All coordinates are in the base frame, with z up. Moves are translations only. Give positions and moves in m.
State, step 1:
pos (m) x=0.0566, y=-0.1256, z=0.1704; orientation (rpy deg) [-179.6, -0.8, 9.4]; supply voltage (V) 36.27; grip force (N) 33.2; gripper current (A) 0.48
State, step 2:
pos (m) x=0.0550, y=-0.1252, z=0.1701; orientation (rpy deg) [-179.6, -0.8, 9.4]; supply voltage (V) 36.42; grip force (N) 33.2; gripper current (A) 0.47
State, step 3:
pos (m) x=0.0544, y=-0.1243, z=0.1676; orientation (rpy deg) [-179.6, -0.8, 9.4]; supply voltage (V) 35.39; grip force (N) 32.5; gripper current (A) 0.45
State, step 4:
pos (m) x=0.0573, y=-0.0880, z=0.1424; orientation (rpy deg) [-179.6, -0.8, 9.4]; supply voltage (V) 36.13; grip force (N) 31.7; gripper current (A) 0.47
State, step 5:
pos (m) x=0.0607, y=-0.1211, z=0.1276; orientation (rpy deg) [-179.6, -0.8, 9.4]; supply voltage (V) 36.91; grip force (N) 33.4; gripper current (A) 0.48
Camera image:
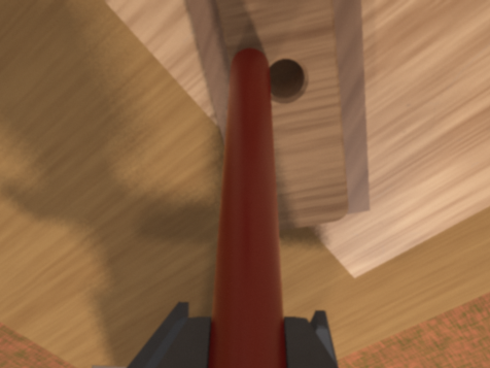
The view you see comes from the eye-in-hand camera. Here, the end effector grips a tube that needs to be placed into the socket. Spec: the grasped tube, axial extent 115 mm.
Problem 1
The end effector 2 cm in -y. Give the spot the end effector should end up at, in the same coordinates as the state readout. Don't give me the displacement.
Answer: x=0.0607, y=-0.1411, z=0.1276
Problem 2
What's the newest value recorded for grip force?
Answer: 33.4 N
